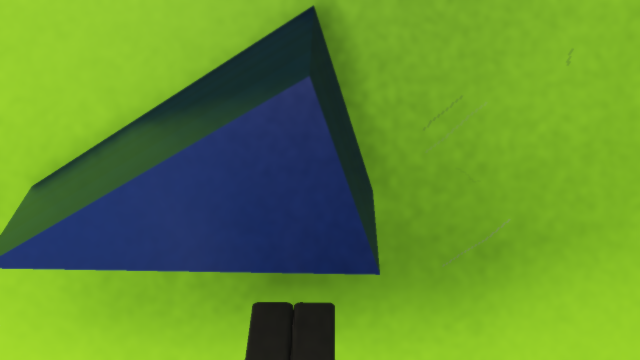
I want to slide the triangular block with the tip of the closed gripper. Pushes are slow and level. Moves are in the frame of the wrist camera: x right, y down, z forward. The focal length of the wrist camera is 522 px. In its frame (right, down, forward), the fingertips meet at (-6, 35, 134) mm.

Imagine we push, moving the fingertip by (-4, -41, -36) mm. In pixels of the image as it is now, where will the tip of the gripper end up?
(262, 149)

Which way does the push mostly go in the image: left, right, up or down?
up

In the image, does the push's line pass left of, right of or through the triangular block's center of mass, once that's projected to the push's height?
Right of it

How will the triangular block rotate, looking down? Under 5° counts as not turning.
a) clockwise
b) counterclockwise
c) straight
b

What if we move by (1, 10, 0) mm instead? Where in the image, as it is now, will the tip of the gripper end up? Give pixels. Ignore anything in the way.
(298, 354)

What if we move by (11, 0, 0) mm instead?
(336, 316)

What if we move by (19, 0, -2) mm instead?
(369, 318)

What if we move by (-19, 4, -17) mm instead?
(206, 357)
